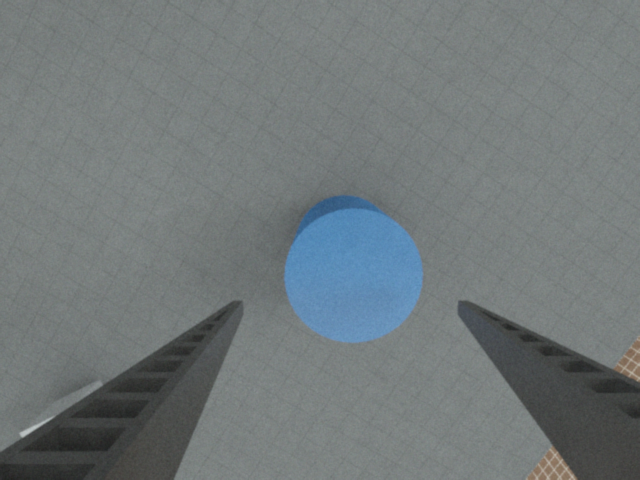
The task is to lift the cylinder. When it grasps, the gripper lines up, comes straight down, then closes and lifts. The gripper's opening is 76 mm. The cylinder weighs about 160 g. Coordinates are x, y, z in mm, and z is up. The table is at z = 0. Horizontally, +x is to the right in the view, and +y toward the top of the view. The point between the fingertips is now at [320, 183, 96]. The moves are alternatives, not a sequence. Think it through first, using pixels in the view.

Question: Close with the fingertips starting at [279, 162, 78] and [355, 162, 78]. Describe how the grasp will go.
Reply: Open fingertips: [246, 342] and [434, 342]
Their height above the table: 78 mm
Way in: clear.
Between the pads: nothing. They close 3 mm short of it.
Answer: The fingers miss it, and close on air.

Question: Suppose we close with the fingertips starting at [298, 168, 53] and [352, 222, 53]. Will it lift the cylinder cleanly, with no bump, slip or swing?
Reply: Open fingertips: [297, 307] and [419, 190]
Their height above the table: 53 mm
Way in: clear.
The fingers overlap it by 22 mm from their tips.
Width at the pads: 54 mm
Once gripped, the pads press on it head-on.
Weight: about 160 g
Center of mass: [348, 257], 3 mm horizontally from the middle of where it's gripped
The pads can hold that.
Answer: Yes.
